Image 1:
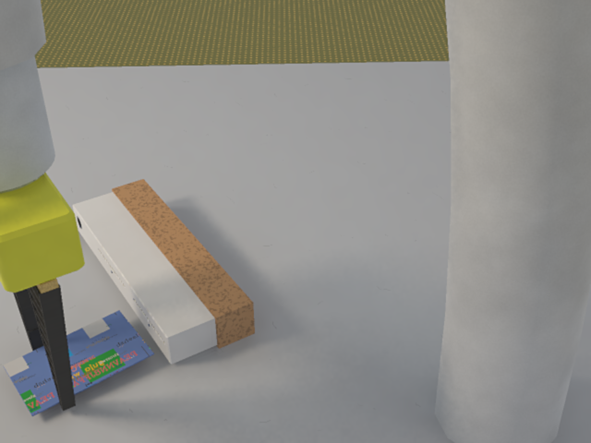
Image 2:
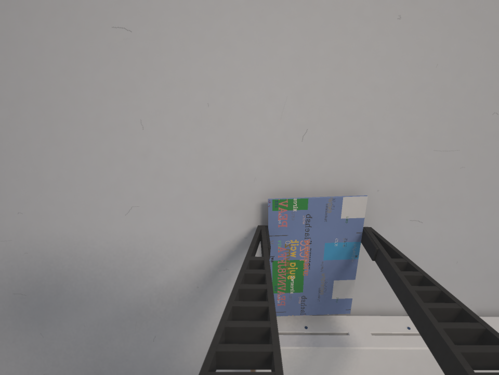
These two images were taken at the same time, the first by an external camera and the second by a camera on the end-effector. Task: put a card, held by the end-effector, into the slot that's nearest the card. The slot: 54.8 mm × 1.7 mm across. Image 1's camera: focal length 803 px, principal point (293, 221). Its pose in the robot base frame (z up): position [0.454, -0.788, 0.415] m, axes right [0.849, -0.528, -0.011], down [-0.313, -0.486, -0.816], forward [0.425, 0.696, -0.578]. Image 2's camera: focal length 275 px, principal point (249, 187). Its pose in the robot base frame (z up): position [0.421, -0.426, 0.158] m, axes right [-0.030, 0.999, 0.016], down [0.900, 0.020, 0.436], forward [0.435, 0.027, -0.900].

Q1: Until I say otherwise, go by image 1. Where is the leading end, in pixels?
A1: (136, 331)
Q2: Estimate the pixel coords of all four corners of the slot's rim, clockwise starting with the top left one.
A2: (133, 298), (164, 342), (164, 344), (133, 300)
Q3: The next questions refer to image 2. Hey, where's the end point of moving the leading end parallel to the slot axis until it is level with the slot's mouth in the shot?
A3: (307, 324)
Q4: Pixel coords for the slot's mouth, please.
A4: (307, 333)
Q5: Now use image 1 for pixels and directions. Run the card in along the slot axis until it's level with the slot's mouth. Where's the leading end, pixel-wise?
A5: (148, 326)
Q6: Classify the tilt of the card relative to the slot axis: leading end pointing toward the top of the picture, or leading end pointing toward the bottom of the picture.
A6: up
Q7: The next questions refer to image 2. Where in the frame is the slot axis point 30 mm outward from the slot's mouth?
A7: (313, 300)
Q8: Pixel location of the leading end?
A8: (309, 314)
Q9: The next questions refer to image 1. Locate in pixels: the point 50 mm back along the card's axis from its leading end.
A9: (69, 364)
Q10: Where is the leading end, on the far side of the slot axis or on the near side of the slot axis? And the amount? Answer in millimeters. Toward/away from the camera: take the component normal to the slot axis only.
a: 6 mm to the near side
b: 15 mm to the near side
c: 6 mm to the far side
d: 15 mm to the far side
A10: c
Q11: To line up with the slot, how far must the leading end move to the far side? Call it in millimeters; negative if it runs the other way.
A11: -6
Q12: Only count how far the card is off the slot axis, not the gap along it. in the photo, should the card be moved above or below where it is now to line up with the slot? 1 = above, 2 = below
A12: 1
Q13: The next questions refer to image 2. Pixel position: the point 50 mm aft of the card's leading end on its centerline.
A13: (313, 252)
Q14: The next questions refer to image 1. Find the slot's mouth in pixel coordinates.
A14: (148, 320)
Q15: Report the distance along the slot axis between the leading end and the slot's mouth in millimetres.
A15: 9 mm
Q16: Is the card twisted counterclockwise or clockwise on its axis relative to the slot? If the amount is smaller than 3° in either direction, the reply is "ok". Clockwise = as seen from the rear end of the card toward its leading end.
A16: ok
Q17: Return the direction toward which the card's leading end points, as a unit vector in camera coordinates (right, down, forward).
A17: [0.81, -0.38, 0.44]
